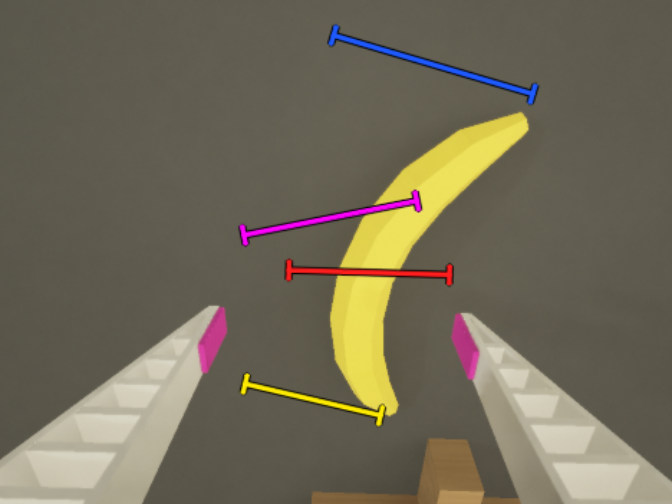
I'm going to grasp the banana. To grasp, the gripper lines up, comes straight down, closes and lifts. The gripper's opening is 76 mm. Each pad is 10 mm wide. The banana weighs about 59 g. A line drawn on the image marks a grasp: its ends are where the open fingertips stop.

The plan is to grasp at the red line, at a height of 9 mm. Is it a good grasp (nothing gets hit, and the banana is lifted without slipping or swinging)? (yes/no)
yes
